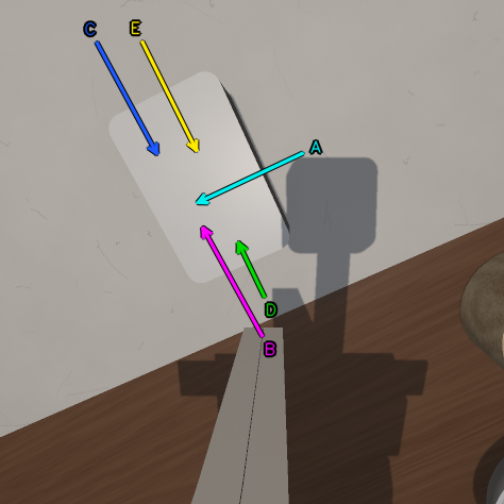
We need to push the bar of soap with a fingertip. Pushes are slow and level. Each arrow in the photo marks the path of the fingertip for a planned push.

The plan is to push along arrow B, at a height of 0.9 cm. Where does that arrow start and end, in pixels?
From (262, 335) to (203, 228)

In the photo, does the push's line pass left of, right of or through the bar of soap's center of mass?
Left of it

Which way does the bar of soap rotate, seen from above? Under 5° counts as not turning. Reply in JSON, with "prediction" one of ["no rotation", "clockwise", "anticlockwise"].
{"prediction": "clockwise"}
